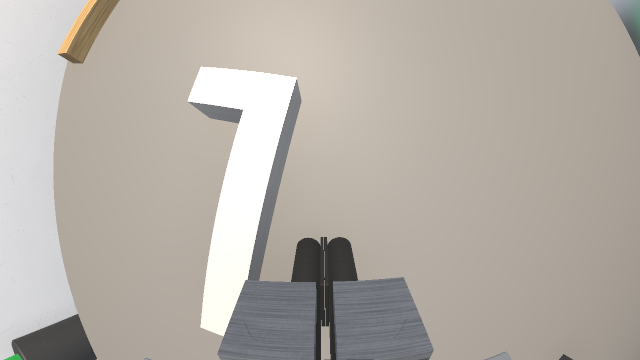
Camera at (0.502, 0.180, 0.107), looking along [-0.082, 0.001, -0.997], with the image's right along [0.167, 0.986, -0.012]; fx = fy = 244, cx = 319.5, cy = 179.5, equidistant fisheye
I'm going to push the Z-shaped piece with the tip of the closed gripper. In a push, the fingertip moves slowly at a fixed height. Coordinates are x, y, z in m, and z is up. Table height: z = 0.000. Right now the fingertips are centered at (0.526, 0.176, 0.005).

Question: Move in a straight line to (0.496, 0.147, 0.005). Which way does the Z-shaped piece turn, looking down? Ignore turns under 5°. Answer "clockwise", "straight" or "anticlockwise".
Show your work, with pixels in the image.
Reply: The push goes from (324, 257) to (245, 199).
In the image, it goes mostly left.
The center of mass is at (248, 209). Projected to the push's height, it's at (252, 208).
The push's line passes through the center of mass.
Pushing left, through the center of mass, slides it with almost no turn.
Answer: straight

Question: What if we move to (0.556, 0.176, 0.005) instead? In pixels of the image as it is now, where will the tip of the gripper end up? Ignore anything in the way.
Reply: (335, 318)
